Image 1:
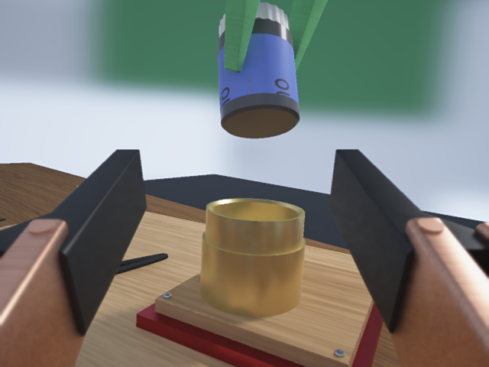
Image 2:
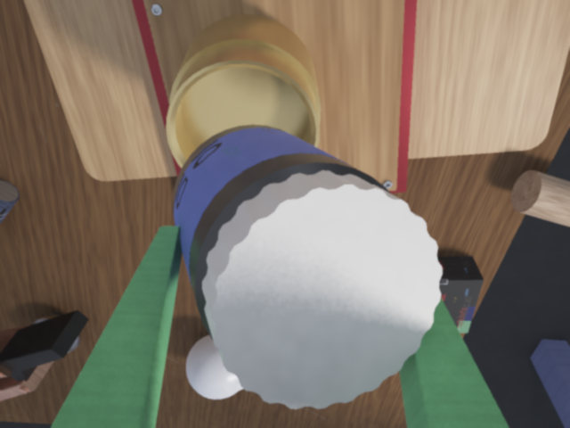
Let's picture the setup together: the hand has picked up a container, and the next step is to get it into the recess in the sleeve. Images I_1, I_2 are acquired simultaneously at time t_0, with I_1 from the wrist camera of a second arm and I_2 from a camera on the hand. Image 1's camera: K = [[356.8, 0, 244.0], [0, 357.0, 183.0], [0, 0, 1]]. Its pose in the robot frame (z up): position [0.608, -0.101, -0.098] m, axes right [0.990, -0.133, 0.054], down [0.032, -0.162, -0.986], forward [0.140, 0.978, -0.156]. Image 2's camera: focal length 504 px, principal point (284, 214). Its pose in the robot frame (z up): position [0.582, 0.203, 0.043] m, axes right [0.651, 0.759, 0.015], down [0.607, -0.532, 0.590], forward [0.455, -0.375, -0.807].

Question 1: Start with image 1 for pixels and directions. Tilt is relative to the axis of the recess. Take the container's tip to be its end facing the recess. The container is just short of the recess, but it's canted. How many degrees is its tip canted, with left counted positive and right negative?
-7°
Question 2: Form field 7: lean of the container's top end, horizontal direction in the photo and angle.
Left, 7°
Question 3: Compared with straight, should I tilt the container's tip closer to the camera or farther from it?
Farther from the camera.
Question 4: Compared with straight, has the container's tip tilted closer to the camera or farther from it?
Closer to the camera.
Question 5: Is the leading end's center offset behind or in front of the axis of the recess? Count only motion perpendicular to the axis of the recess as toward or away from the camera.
Behind
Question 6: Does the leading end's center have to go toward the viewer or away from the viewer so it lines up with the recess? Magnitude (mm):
6.5 mm toward
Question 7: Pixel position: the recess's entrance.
(255, 208)
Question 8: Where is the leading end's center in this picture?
(260, 125)
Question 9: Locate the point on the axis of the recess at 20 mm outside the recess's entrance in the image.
(257, 178)
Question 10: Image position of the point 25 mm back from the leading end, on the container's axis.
(258, 90)
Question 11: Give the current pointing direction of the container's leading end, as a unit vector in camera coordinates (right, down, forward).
[0.05, 0.97, -0.24]
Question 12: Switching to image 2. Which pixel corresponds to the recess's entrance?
(243, 135)
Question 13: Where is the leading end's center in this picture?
(250, 201)
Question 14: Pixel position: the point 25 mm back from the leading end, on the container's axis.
(270, 225)
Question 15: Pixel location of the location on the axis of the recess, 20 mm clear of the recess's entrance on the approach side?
(240, 159)
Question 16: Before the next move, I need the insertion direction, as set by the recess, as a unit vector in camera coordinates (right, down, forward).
[-0.01, -0.59, 0.81]
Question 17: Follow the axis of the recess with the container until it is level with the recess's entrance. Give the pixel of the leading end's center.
(256, 128)
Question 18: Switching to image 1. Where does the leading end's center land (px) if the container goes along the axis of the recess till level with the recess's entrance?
(255, 206)
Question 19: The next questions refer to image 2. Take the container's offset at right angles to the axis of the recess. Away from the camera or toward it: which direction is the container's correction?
Away from the camera.
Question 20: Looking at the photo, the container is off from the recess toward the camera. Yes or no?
Yes
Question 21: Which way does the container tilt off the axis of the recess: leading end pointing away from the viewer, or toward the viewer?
Away
